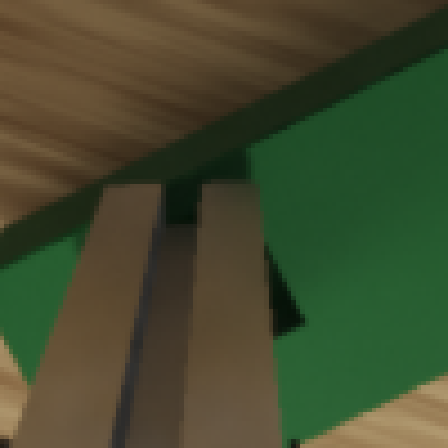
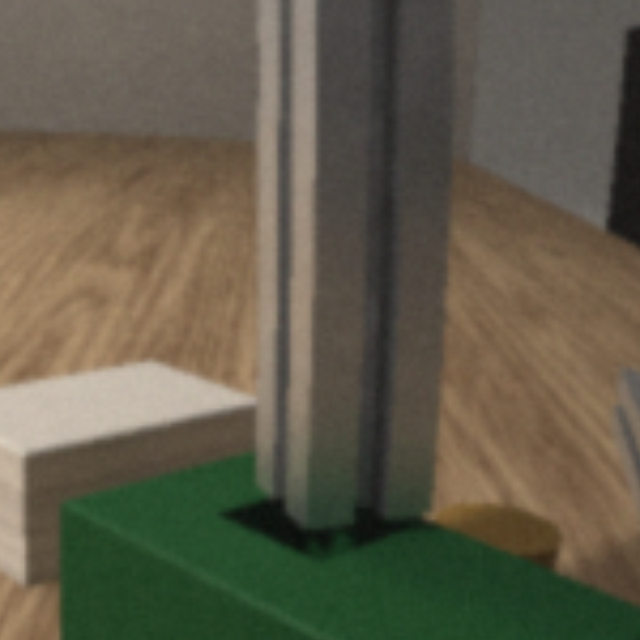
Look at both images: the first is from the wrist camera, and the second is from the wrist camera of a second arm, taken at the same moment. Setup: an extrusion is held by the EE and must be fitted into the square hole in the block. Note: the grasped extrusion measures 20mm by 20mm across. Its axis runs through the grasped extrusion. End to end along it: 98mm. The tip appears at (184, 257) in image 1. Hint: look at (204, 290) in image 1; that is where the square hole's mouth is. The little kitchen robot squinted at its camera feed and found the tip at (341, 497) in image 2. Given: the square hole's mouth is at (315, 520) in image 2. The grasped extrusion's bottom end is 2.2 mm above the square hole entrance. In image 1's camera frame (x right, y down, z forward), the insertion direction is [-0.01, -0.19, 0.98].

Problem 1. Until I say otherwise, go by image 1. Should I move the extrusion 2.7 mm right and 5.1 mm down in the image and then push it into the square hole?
No. Swing the extrusion's tail end 3° up in the image, pivoting on its tip. Roll it 25° counterclockwise, as seen from its tail end. Then make that move, and guide it straight in.
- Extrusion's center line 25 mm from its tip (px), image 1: (178, 309)
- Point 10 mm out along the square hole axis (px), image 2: (321, 456)
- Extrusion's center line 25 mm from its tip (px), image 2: (348, 333)
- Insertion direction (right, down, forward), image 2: [-0.04, 0.92, 0.38]
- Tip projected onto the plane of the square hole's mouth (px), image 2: (340, 511)
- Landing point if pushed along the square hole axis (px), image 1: (184, 253)
